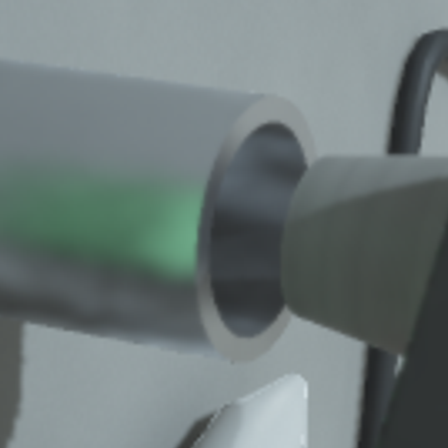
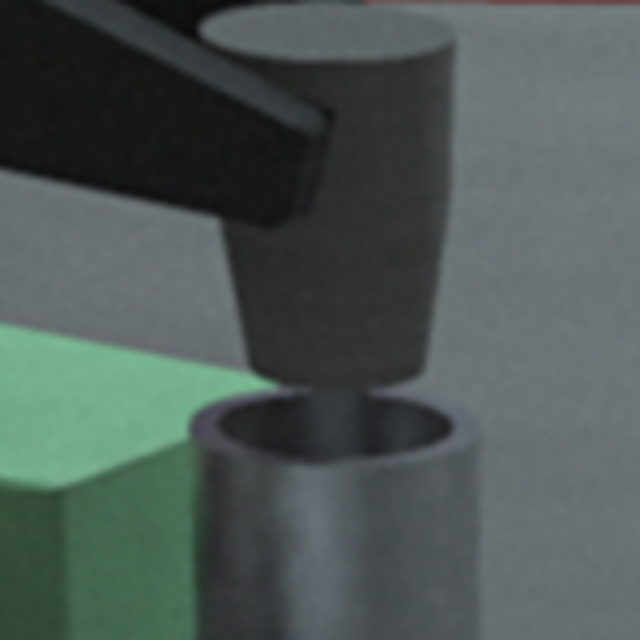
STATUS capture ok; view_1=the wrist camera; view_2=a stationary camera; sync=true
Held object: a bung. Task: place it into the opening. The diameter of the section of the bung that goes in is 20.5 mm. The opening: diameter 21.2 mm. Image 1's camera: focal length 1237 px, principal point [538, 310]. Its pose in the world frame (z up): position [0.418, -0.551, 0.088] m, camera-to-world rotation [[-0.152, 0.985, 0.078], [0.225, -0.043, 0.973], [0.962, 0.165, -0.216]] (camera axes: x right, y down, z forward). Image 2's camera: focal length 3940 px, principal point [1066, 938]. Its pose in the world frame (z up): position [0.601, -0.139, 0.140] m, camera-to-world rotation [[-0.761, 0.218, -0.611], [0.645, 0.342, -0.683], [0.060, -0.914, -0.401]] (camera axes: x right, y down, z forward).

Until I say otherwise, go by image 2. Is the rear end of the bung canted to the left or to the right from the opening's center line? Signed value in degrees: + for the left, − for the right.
1
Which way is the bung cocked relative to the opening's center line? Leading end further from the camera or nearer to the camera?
further
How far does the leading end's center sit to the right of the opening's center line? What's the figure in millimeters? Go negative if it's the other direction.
0.2
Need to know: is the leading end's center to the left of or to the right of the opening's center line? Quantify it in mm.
0.2 mm right
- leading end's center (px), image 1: [315, 236]
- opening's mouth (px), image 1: [263, 231]
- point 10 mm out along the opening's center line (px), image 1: [359, 247]
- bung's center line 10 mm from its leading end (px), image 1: [414, 255]
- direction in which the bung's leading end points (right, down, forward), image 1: [-0.96, -0.19, 0.19]
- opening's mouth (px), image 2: [336, 424]
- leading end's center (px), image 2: [337, 365]
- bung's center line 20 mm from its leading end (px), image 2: [332, 145]
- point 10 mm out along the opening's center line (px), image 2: [334, 316]
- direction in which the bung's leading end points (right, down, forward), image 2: [-0.06, 0.90, 0.43]
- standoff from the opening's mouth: 5.4 mm
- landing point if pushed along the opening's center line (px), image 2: [338, 424]
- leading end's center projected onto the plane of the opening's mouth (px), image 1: [264, 228]
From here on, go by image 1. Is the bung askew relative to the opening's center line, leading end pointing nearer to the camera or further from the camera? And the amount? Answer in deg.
1° nearer
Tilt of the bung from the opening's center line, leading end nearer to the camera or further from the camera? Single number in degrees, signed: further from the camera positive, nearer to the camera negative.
-1
